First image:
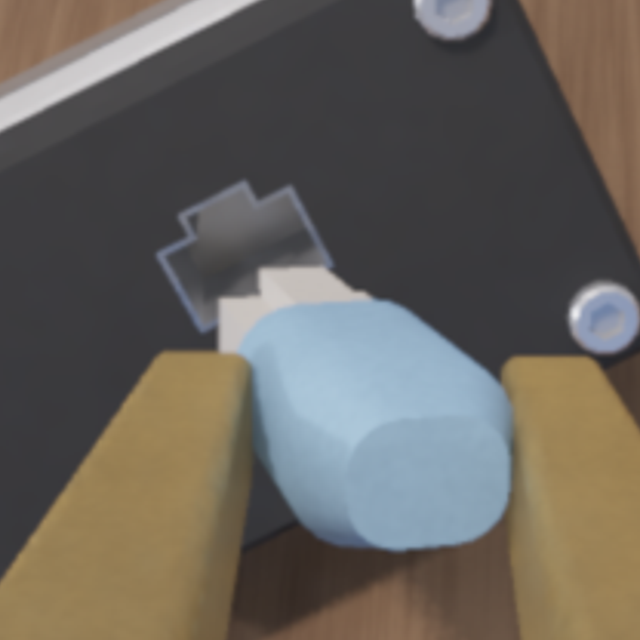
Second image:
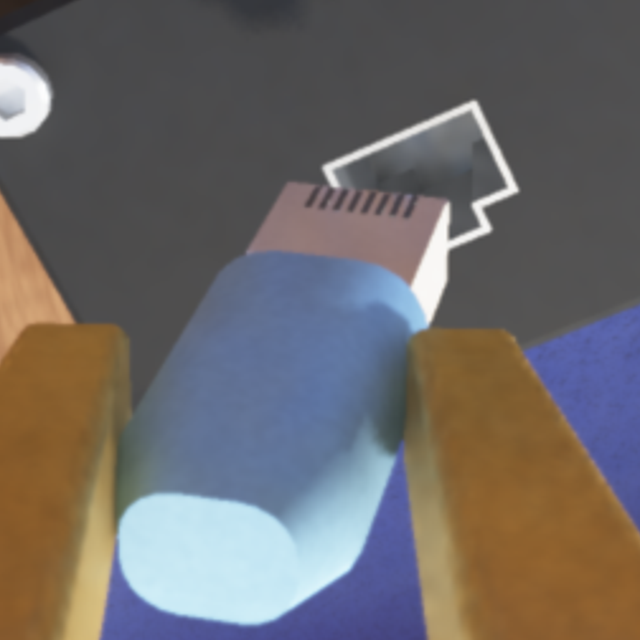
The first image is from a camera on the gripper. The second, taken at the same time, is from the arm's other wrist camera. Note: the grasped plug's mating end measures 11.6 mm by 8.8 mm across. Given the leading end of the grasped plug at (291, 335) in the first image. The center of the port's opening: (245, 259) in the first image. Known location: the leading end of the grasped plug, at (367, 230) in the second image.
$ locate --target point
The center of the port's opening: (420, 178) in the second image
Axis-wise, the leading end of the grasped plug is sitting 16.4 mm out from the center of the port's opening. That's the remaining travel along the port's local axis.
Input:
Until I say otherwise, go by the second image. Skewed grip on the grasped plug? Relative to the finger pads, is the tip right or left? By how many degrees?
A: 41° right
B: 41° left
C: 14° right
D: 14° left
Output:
C
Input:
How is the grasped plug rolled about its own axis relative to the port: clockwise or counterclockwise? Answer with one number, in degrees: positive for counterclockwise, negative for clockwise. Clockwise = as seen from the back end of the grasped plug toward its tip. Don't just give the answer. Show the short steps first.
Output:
Across its tip, its midline runs from (288, 221) to (447, 239)
Matched to the port, that would run from (297, 255) to (439, 205)
So it's rolled about 27° clockwise
Answer: -27
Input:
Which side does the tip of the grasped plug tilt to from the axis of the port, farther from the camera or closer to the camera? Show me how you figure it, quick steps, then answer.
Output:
Tip at (367, 230)
30 mm back along its center line: (259, 453)
If it were straight, that would be at (340, 420)
The difference has a component of 45.5 px farther from the camera
At about 15.24 px/mm, that's 45.5 / 15.24 = 3.0 mm
Its back end leans asin(3.0 / 30) = 6° that way, so its tip points closer to the camera
Answer: Closer
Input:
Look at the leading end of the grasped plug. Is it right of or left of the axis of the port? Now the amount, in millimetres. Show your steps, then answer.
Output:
Tip at (367, 230), port at (420, 178)
Gap along the axis ≈ 16.4 mm
Pushed straight in, it lands at (378, 155)
Its miss has a component of 44.2 px left
Scale that way ≈ 12.61 px/mm
Offset = 44.2 / 12.61 = 3.5 mm
Answer: 3.5 mm left
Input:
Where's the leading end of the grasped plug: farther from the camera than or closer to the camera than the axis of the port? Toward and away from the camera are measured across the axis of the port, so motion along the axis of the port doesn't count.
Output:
Closer
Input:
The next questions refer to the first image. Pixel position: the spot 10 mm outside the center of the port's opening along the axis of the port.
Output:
(247, 291)
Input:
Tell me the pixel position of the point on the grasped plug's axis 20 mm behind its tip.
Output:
(348, 396)
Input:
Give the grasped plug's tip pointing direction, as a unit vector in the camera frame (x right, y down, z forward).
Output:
[-0.29, -0.20, 0.93]
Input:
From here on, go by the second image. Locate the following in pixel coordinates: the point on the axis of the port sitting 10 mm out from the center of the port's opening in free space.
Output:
(416, 224)
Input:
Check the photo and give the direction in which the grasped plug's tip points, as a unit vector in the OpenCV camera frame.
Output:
[0.21, -0.46, 0.86]
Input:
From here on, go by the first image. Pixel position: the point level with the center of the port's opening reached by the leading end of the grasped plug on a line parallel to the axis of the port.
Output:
(284, 279)
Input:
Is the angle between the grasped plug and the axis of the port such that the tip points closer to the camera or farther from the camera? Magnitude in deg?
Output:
4° farther
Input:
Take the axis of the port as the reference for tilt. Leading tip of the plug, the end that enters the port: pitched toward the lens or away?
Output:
Away
